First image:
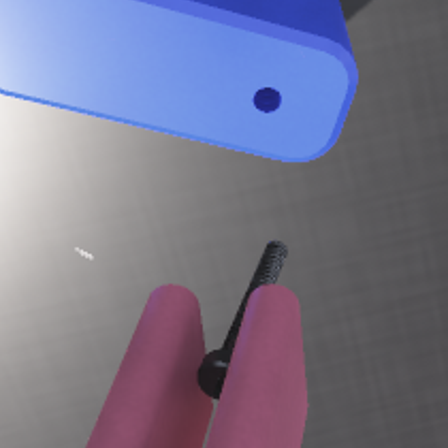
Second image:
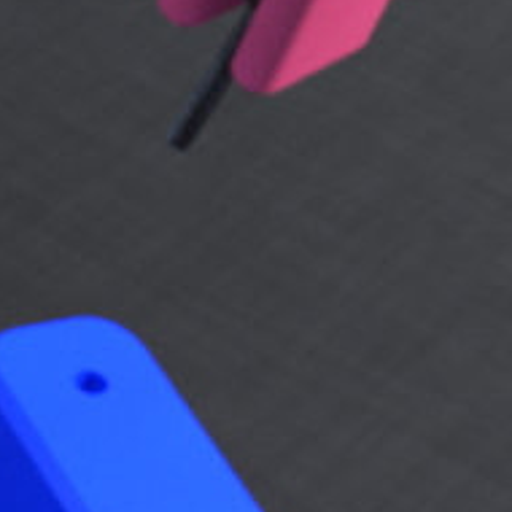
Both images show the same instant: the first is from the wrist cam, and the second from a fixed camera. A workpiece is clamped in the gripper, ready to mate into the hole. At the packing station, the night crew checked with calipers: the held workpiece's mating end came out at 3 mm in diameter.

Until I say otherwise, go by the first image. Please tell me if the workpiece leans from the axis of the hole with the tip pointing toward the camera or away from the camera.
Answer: Toward
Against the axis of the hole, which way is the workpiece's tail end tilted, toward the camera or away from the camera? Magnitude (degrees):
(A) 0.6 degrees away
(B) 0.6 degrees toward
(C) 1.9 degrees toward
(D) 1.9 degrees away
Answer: D
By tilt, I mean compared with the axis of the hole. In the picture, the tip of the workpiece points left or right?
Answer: right
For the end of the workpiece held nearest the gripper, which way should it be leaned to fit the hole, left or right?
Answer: right
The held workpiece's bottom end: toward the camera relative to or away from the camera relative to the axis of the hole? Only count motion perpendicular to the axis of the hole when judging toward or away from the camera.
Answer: Away
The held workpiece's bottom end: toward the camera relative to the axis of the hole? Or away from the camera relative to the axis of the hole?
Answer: Away
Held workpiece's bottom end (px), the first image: (277, 249)
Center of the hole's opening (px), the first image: (267, 100)
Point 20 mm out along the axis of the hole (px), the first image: (273, 162)
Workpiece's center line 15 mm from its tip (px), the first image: (246, 322)
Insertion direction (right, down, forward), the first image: [-0.19, -0.46, 0.87]
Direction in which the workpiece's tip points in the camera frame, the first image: [0.10, -0.49, 0.86]
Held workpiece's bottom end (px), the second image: (177, 141)
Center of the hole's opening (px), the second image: (91, 382)
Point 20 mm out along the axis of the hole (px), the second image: (121, 250)
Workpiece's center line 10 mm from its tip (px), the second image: (215, 82)
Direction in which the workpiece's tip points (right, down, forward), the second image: [-0.36, 0.54, 0.76]
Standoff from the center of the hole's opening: 33.5 mm
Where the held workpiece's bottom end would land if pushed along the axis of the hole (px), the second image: (123, 367)
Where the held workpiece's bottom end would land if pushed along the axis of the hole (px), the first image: (267, 131)
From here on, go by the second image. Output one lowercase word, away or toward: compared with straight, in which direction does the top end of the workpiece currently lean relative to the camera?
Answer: toward
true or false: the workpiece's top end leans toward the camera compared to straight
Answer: true
